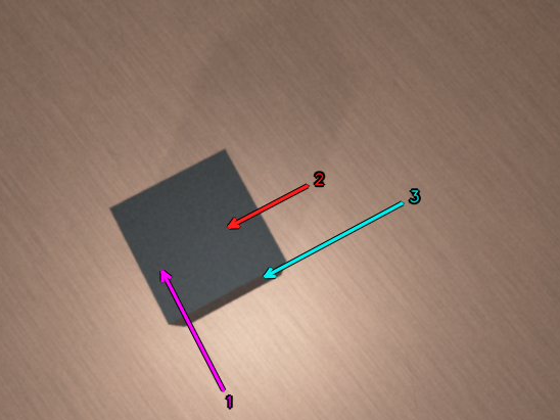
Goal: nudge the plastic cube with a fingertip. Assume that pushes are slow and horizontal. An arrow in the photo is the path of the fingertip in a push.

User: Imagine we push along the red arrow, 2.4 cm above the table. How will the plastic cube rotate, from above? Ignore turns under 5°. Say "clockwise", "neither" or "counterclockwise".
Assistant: neither
